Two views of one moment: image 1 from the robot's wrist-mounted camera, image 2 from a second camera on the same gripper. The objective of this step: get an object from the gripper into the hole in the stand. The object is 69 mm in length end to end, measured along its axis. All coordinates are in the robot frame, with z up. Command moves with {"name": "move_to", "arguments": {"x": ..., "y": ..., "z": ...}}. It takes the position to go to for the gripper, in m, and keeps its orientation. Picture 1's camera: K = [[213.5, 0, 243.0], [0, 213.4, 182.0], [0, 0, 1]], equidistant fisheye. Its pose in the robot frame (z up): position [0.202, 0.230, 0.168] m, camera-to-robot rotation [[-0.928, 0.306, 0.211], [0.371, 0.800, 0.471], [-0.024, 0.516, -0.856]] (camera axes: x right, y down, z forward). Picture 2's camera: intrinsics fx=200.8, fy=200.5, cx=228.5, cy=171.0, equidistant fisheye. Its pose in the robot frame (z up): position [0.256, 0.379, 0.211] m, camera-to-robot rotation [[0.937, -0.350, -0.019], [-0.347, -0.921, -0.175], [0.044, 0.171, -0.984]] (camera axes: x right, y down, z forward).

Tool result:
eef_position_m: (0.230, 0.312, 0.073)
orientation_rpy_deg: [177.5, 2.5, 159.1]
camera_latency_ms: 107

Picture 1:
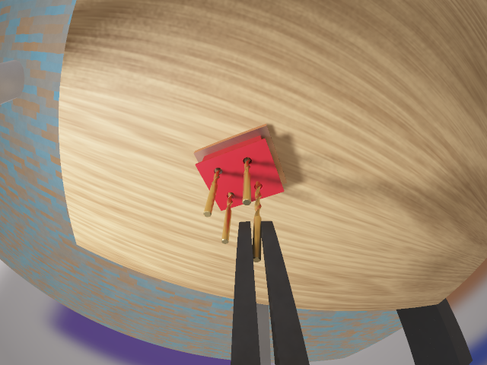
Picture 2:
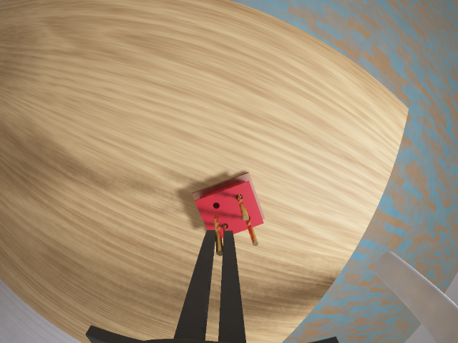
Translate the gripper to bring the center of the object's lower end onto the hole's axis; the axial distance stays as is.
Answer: {"name": "move_to", "arguments": {"x": 0.233, "y": 0.320, "z": 0.073}}
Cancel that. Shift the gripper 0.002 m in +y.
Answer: {"name": "move_to", "arguments": {"x": 0.230, "y": 0.314, "z": 0.073}}
